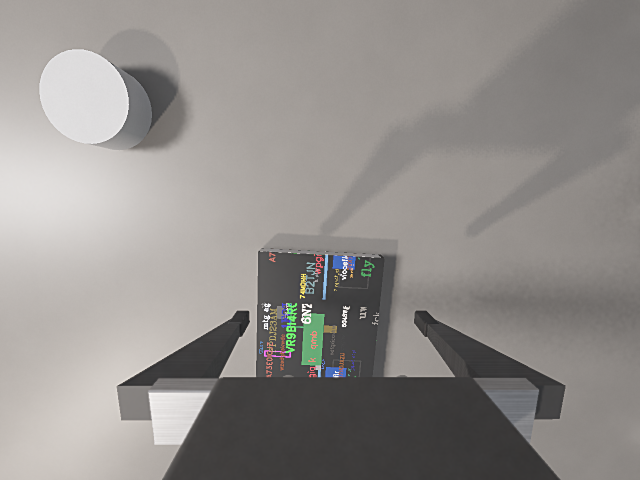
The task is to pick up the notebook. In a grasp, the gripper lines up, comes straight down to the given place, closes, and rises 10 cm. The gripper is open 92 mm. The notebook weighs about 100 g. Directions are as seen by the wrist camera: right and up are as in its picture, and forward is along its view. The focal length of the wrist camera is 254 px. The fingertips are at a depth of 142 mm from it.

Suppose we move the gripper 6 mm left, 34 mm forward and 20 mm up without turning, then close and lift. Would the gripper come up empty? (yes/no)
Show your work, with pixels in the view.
Open fingertips: (254, 273) and (387, 274)
Their height above the table: 7 mm
Way in: clear.
The fingers overlap it by 4 mm from their tips.
Width at the pads: 84 mm
Once gripped, the pads press on it head-on.
Weight: about 100 g
Center of mass: (316, 340), 52 mm horizontally from the middle of where it's gripped
The pads can hold that.
Answer: no

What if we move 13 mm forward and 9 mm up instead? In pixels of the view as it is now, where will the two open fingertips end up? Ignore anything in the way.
(255, 295) and (406, 295)

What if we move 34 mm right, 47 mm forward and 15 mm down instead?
(313, 317) and (436, 317)
